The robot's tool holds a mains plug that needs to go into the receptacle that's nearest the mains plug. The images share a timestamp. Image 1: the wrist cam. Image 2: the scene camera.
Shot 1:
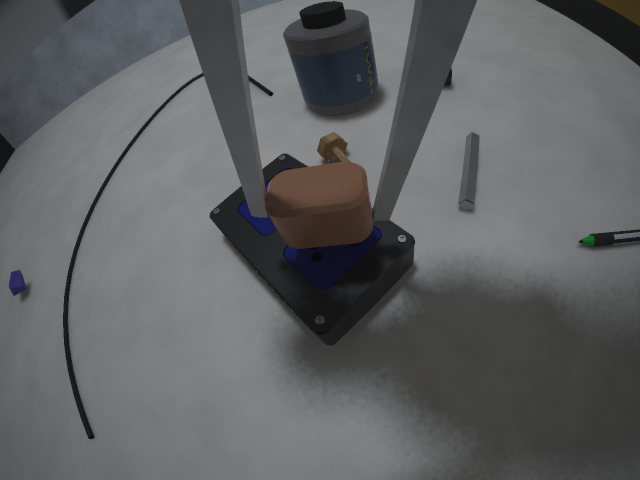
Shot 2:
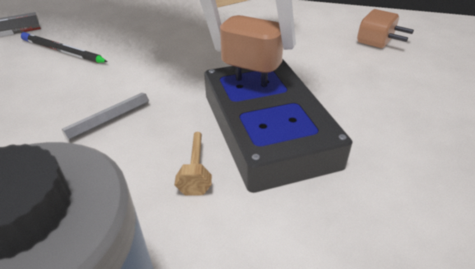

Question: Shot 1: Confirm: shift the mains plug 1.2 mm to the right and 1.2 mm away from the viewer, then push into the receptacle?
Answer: No. That move goes the wrong way. Twist the mains plug 44° anticlockwise, as seen from its upper end. Move the mains plug 1.2 mm to the left and 1.2 mm away from the viewer. Then slide it straight in.
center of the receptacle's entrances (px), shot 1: (331, 243)
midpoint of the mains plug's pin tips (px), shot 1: (334, 244)
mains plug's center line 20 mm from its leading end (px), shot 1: (326, 219)
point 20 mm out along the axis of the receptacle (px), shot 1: (322, 219)
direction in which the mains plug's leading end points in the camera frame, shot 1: [0.22, 0.53, 0.82]
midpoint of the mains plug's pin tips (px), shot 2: (251, 82)
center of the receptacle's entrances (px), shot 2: (252, 84)
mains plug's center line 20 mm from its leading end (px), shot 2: (251, 56)
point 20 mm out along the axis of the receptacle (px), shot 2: (253, 57)
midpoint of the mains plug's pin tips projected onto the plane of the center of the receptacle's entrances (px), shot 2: (251, 83)
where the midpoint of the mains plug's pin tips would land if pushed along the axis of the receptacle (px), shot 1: (334, 244)
